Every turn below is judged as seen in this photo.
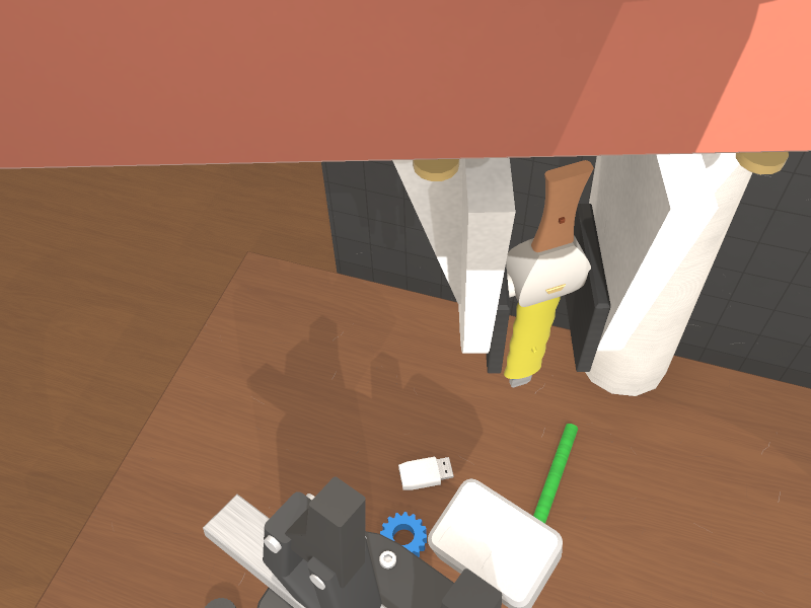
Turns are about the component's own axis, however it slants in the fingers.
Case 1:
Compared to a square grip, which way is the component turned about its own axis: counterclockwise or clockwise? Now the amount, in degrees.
18° counterclockwise
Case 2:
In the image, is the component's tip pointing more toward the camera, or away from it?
Away
